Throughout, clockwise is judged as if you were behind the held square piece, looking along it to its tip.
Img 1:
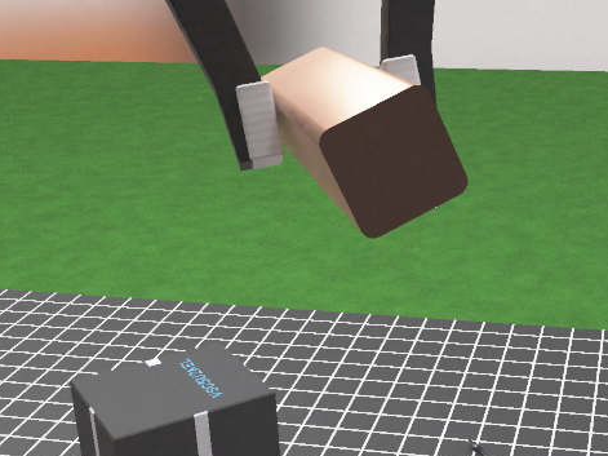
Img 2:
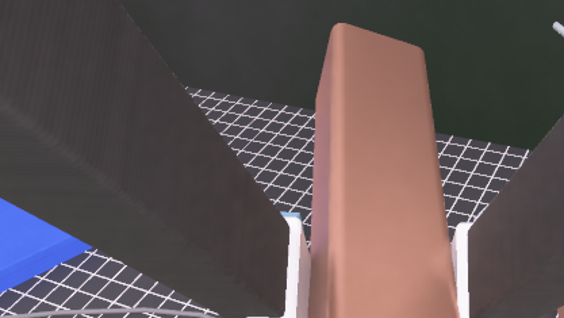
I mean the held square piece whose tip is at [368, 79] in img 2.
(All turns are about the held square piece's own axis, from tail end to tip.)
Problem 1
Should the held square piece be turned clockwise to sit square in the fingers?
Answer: no
